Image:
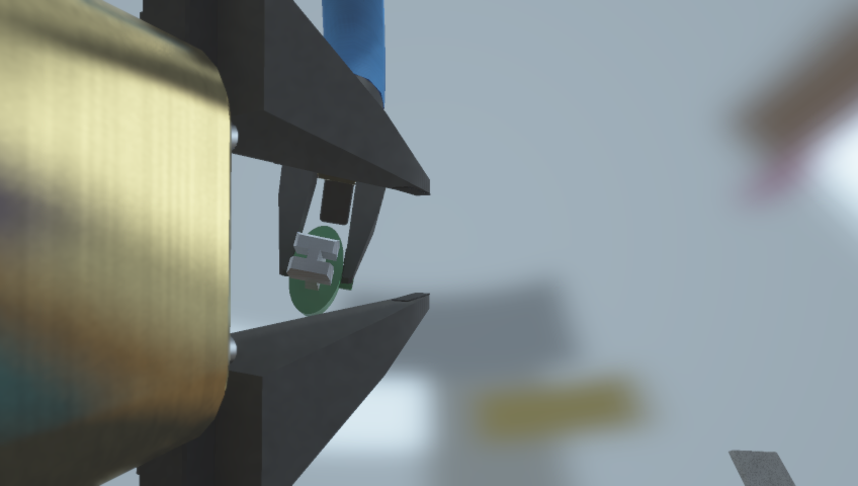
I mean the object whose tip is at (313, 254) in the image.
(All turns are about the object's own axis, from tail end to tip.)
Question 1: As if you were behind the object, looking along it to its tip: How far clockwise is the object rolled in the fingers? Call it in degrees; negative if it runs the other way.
-4

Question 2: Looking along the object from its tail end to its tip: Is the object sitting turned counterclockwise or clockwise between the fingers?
counterclockwise

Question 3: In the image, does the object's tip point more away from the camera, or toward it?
toward
